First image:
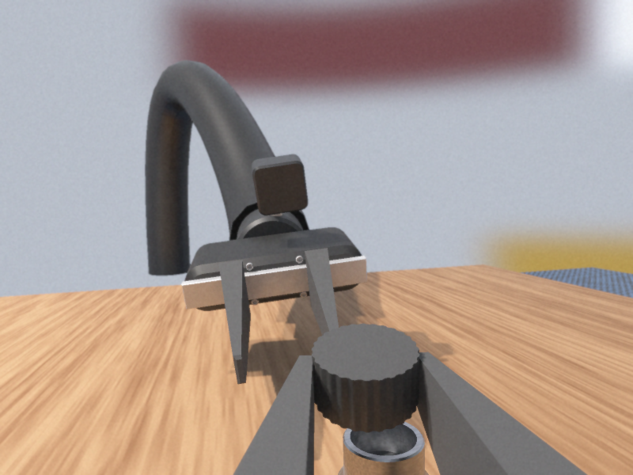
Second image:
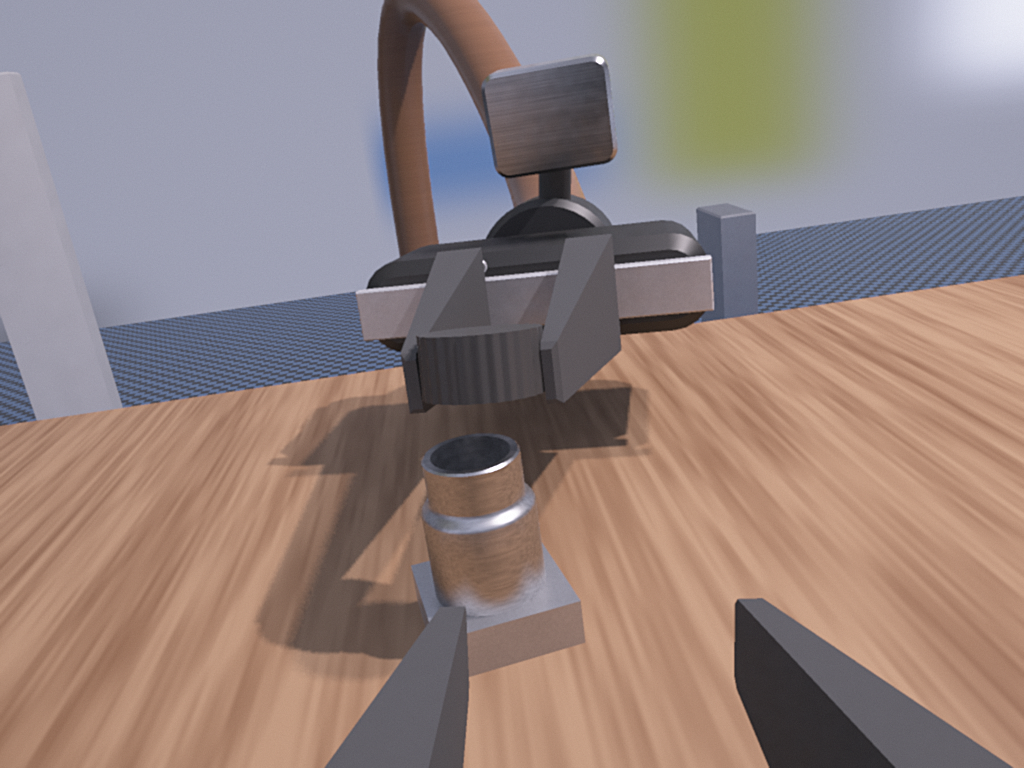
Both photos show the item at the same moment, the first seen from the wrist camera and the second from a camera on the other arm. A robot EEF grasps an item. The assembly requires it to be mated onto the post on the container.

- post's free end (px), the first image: x=383, y=436
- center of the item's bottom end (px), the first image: x=365, y=395
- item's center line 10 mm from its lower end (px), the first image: x=365, y=364
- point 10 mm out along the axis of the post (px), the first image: x=382, y=403
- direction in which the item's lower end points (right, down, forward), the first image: [0.05, 0.96, 0.28]
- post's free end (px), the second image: x=470, y=452
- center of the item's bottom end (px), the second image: x=485, y=393
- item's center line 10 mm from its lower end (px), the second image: x=481, y=351
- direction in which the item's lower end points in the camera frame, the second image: [0.08, 0.99, 0.14]
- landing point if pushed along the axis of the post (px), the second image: x=492, y=446
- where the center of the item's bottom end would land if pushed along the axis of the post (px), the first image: x=366, y=441
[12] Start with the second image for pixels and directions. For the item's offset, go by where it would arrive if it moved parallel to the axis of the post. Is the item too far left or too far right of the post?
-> right
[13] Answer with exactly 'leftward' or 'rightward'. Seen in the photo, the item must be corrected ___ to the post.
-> leftward
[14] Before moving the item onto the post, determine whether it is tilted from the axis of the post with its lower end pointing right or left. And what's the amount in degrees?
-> 3° left
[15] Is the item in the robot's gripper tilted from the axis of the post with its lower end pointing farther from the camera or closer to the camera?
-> closer
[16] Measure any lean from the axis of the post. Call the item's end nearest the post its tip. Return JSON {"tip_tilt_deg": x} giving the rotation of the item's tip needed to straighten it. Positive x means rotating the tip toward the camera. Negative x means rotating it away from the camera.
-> {"tip_tilt_deg": -11}
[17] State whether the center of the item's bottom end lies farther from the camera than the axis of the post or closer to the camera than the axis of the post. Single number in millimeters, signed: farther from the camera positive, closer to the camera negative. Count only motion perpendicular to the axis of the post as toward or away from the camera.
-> 1.3
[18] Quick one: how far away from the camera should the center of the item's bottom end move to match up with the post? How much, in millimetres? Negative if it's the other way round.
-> -1.3
